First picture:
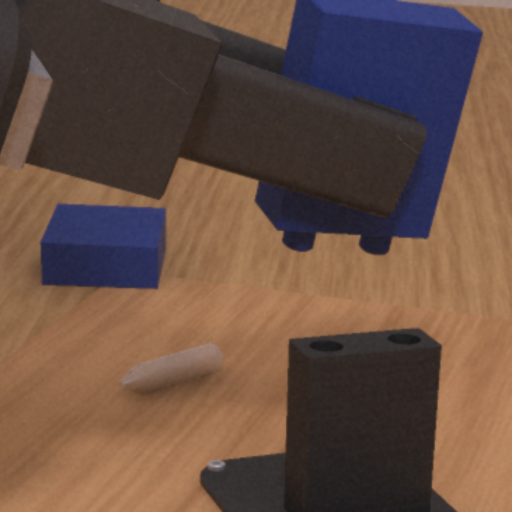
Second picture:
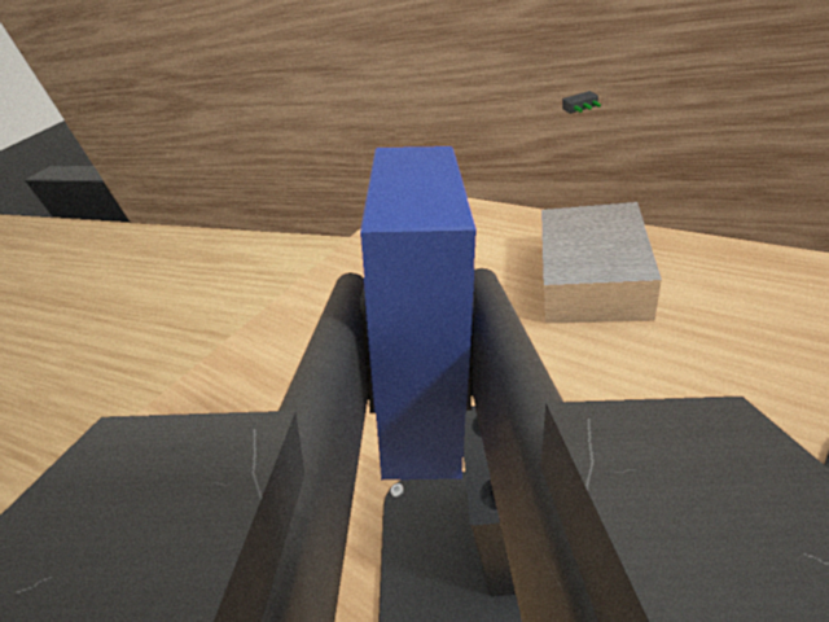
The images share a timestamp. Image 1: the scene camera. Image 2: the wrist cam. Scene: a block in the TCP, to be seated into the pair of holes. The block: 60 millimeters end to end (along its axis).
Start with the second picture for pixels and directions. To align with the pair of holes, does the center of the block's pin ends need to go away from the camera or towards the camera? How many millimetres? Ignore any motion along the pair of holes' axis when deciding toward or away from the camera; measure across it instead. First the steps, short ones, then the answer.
The second picture: tip at (419, 428), pair of holes at (491, 457)
The first picture: tip at (335, 247), pair of holes at (365, 342)
Let g be the gap along the axis, d the offset away from the second picture's camera, and s the offset to the right in the second picture
s ≈ -15.7 mm
In the second picture it looks 8.6 mm out along the axis: 0.54 g + 0.84 d + 0.09 s = 8.6
In the first picture it looks 22.8 mm out along the axis: 0.94 g + 0.17 d - 0.28 s = 22.8
Solving: g = 19.7 mm, d = -0.8 mm
Answer: 0.8 mm away
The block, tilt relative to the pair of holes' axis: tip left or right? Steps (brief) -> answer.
Tip at (419, 428)
50 mm back along its center line: (416, 233)
If it were straight, that would be at (364, 255)
The difference has a component of 54.3 px right
At about 5.69 px/mm, that's 54.3 / 5.69 = 9.5 mm
Its upper end leans asin(9.5 / 50) = 11° that way, so its tip points left
Answer: left
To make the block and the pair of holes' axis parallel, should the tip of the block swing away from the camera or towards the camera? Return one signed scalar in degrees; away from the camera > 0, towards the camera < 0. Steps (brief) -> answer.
If it were straight, the block would be seen about 37° from end-on
It's seen about 43° from end-on
Its upper end leans 43 - 37 = 6° away from the camera, so its tip points towards the camera
Answer: 6
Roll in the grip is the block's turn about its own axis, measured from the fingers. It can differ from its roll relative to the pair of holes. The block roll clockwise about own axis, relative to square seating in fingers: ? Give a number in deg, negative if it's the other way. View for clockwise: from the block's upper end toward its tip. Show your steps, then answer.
Across its tip, its midline runs from (403, 428) to (435, 427)
Square in the fingers, that would run from (403, 428) to (435, 427)
So it's rolled about 0°
Answer: 0
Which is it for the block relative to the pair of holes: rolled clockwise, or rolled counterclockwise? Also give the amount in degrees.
1 degree counterclockwise
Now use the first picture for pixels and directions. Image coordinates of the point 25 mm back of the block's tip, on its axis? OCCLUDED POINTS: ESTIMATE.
(358, 152)
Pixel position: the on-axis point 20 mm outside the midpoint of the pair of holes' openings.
(369, 263)
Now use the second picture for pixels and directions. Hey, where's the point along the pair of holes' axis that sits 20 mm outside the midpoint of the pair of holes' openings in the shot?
(483, 410)
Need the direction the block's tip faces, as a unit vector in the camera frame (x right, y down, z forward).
[0.02, 0.83, 0.55]
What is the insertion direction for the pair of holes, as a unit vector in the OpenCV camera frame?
[0.19, 0.75, 0.64]
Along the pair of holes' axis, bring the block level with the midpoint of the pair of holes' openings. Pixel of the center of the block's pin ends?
(433, 472)
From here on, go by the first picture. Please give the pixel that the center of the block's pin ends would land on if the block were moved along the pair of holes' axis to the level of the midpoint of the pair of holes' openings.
(332, 323)
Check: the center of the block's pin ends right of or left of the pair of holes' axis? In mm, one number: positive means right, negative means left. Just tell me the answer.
-8.4
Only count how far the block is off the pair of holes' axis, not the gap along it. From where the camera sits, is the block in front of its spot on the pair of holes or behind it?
behind
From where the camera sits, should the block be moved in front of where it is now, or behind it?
in front
